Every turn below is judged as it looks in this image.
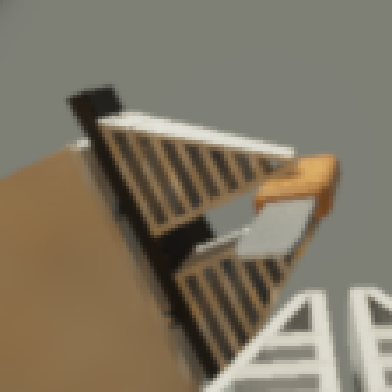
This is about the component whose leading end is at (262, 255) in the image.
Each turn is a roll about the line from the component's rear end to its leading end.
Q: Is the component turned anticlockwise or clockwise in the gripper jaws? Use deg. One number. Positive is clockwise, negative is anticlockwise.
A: 17
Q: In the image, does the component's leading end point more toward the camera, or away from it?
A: Toward
